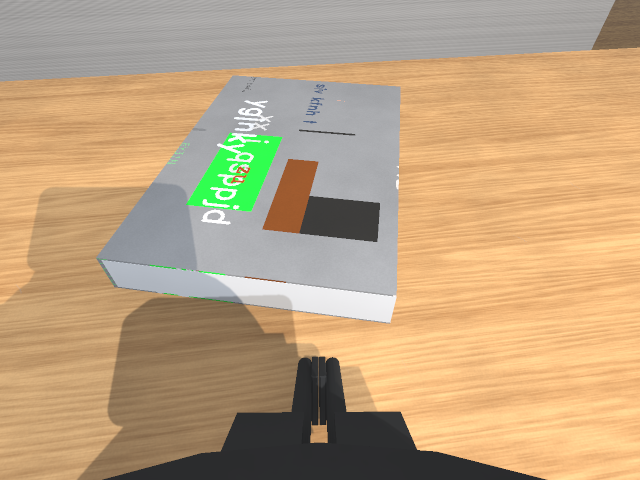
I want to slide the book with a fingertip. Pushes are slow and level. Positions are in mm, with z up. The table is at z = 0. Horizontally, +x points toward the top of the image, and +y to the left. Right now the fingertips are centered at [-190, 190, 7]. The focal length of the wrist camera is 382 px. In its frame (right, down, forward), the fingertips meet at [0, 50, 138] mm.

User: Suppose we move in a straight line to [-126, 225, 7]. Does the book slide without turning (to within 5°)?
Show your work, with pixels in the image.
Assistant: The push goes from [318, 377] to [247, 246].
In the image, it goes mostly up.
The center of mass is at [289, 164].
The push's line passes left of the center of mass.
Pushing up, left of the center of mass, turns it clockwise.
Answer: No.
